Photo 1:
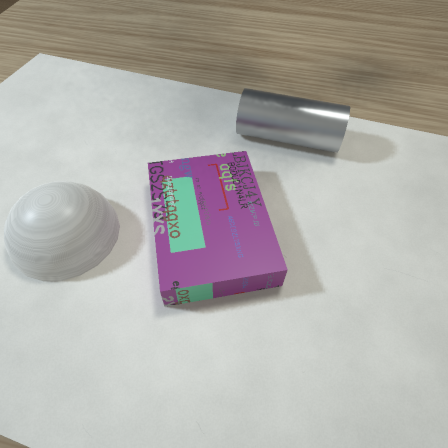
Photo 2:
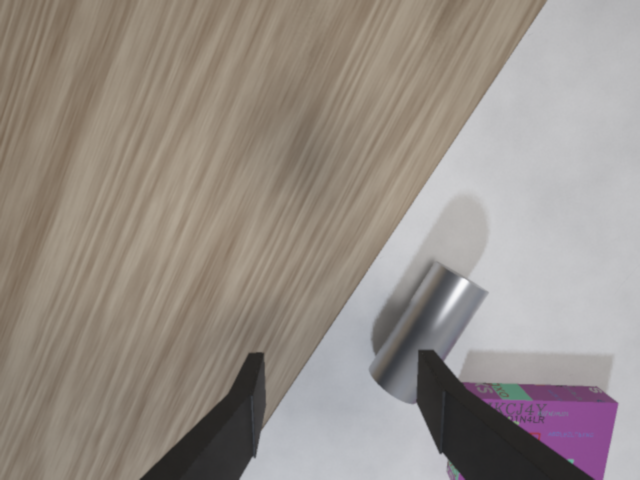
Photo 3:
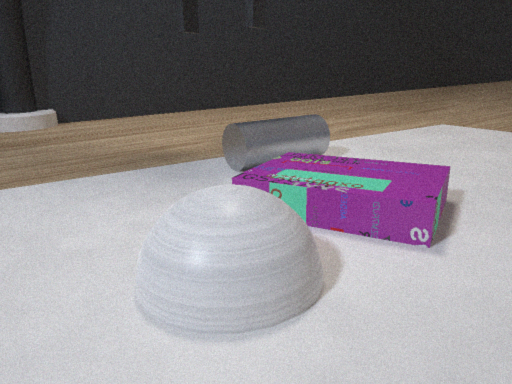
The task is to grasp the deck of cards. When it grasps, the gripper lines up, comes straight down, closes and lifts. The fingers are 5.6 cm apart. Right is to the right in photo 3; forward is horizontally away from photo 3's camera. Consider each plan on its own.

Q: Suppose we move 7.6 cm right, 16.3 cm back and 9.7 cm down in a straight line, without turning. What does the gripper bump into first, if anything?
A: The deck of cards

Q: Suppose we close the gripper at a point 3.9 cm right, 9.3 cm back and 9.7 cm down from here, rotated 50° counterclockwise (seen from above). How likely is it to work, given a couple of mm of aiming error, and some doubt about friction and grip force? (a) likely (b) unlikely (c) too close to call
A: b
